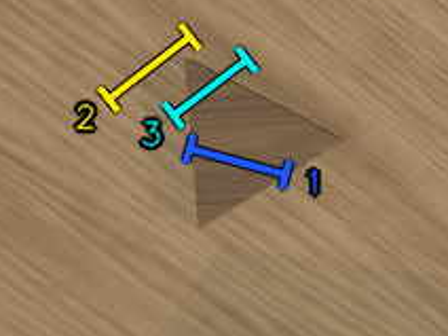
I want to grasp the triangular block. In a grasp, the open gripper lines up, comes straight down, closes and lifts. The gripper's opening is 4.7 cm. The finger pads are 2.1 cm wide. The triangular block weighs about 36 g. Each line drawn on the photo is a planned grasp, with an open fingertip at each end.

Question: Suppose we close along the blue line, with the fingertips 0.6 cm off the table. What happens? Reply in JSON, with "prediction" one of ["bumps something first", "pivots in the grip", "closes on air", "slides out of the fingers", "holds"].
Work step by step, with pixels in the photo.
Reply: Open fingertips: (189, 148) and (285, 174)
Way in: a finger hits the triangular block at (288, 174).
Answer: {"prediction": "bumps something first"}
